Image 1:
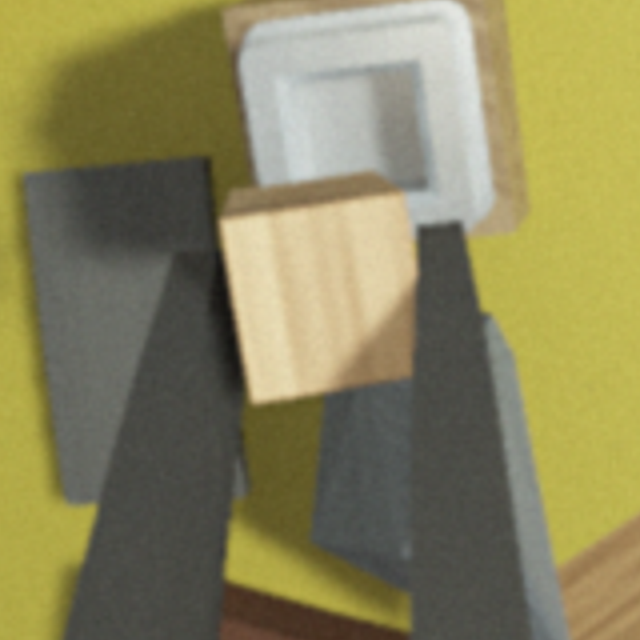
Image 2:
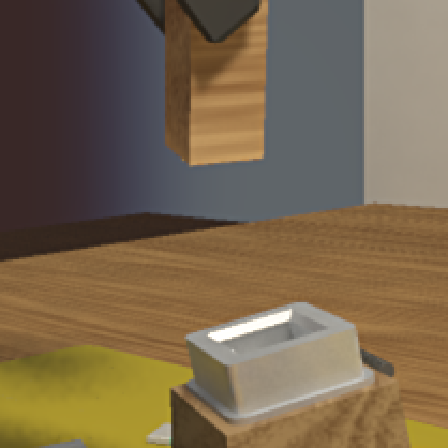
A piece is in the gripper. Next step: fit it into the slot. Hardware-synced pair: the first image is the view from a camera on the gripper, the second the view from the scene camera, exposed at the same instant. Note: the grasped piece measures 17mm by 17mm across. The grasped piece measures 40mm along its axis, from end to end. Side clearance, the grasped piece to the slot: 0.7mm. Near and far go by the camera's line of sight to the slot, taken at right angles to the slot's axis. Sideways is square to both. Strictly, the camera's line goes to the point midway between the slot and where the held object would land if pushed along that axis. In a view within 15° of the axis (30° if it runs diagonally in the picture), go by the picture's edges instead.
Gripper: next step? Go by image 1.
Tilt the piece's back end 4° left and 15° farther from the camera, pivoting on its tip. Shift the piece 2.3 mm left and 3.0 mm closer to the camera. Then guide it straight in.
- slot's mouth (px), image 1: (357, 140)
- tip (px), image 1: (313, 251)
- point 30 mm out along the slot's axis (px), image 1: (326, 191)
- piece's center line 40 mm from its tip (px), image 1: (327, 298)
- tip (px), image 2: (212, 152)
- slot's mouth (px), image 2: (267, 331)
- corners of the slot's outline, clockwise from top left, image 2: (216, 334), (287, 312), (319, 328), (244, 351)
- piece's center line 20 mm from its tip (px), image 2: (214, 64)
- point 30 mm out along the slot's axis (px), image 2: (240, 205)
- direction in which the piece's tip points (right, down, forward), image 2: [0.00, 0.95, 0.31]
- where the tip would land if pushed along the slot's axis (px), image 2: (251, 335)
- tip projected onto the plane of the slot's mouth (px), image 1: (360, 165)
